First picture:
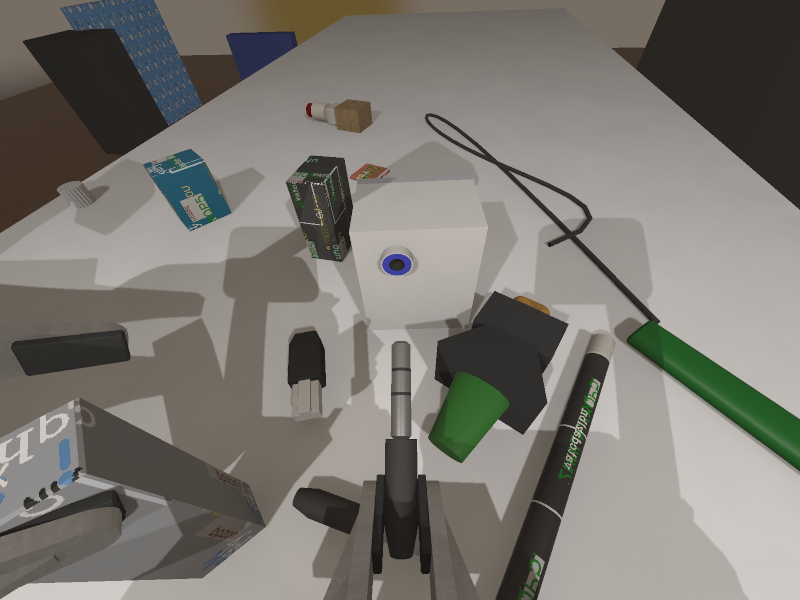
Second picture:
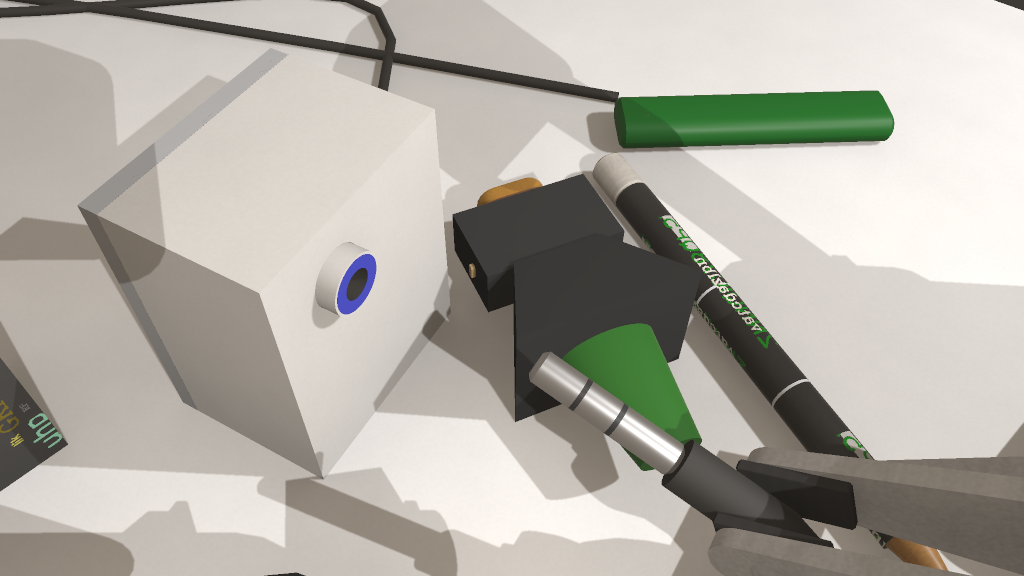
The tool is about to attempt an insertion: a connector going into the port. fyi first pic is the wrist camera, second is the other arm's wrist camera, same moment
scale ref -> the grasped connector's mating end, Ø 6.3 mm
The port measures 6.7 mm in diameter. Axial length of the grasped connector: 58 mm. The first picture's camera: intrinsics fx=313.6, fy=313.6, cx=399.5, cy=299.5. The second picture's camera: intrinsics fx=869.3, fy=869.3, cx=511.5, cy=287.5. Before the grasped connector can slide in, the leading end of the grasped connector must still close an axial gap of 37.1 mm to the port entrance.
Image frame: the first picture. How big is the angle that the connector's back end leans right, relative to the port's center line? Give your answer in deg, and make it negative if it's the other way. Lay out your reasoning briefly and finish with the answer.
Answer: Tip at [401, 342]
50 mm back along its center line: [401, 517]
If it were straight, that would be at [402, 522]
The difference has a component of 0.5 px left
At about 3.9 px/mm, that's 0.5 / 3.9 = 0.1 mm
Its back end leans asin(0.1 / 50) = 0° that way
Final answer: 0

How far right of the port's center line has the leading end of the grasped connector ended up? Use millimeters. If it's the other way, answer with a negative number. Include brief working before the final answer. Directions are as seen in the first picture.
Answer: Tip at [401, 342], port at [396, 265]
Gap along the axis ≈ 37.1 mm
Pushed straight in, it lands at [400, 267]
Its miss has a component of 3.6 px right
Scale that way ≈ 2.41 px/mm
Offset = 3.6 / 2.41 = 1.5 mm
Final answer: 1.5

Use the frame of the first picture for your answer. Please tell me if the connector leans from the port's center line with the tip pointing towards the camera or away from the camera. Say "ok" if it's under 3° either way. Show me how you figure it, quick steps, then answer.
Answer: If it were straight, the connector would be seen about 57° from end-on
It's seen about 75° from end-on
Its back end leans 75 - 57 = 18° away from the camera, so its tip points towards the camera
Final answer: towards

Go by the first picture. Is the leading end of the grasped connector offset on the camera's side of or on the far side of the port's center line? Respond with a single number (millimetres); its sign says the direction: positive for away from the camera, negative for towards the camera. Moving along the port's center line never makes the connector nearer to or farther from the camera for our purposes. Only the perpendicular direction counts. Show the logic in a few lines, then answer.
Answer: The first picture: tip at [401, 342], port at [396, 265]
The second picture: tip at [535, 363], port at [357, 284]
Let g be the gap along the axis, d the offset away from the first picture's camera, and s the offset to the right in the first picture
s ≈ 1.5 mm
In the first picture it looks 26.1 mm out along the axis: 0.68 g + 0.73 d - 0.01 s = 26.1
In the second picture it looks 33.9 mm out along the axis: 0.89 g + 0.37 d + 0.26 s = 33.9
Solving: g = 37.2 mm, d = 1.1 mm
Final answer: 1.1
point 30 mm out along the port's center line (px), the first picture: [396, 323]
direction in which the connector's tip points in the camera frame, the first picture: [0.00, -0.92, 0.38]
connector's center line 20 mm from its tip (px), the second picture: [629, 429]
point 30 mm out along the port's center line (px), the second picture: [496, 348]
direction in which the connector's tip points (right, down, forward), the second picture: [-0.82, -0.57, 0.05]
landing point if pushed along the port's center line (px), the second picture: [362, 283]

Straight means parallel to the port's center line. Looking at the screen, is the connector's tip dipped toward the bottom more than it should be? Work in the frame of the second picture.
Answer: No

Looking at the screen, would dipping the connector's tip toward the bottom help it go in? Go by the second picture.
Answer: Yes

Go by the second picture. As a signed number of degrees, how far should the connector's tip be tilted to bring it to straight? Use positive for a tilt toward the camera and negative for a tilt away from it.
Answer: -15°

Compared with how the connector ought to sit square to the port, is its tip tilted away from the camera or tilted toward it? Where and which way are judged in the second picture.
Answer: Toward it

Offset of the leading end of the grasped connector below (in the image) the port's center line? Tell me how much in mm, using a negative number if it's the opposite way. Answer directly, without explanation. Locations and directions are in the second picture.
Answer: -0.5

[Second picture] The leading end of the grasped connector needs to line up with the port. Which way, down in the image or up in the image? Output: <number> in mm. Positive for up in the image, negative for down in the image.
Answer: -0.5
